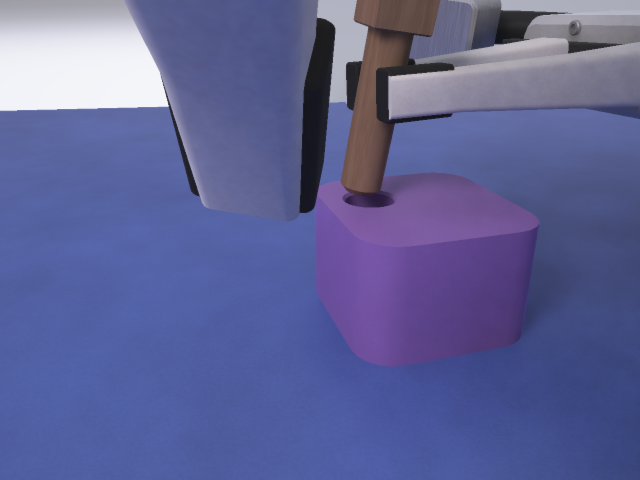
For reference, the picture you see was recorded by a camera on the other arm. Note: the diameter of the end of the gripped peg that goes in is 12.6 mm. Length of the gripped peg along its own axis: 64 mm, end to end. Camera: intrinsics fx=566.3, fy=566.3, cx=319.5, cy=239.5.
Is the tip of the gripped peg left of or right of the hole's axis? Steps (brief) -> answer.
Lower end at (359, 190), hole at (369, 198)
Gap along the axis ≈ 2.7 mm
Pushed straight in, it lands at (359, 199)
Its miss has a component of 10.3 px left
Scale that way ≈ 3.23 px/mm
Offset = 10.3 / 3.23 = 3.2 mm
Final answer: left
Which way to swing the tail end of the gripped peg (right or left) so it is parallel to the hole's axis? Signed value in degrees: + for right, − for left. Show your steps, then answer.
Lower end at (359, 190)
50 mm back along its center line: (393, 19)
If it were straight, that would be at (363, 16)
The difference has a component of 29.9 px right
At about 3.69 px/mm, that's 29.9 / 3.69 = 8.1 mm
Its tail end leans asin(8.1 / 50) = 9° that way, so its lower end points left
Final answer: -9
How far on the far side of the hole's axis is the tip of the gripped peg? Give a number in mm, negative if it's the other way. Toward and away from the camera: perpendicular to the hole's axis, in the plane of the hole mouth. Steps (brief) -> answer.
Lower end at (359, 190), hole at (369, 198)
Gap along the axis ≈ 2.7 mm
Pushed straight in, it lands at (359, 199)
Its miss has a component of 1.0 px towards the camera
Scale that way ≈ 1.04 px/mm
Offset = 1.0 / 1.04 = 1.0 mm
Final answer: -1.0
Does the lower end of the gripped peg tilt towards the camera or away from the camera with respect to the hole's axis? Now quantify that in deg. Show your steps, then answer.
If it were straight, the gripped peg would be seen about 72° from end-on
It's seen about 71° from end-on
Its tail end leans 72 - 71 = 1° towards the camera, so its lower end points away from the camera
Final answer: 1 degree away
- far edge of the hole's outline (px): (369, 190)
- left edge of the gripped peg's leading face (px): (345, 188)
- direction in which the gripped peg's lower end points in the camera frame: [-0.15, 0.89, 0.42]
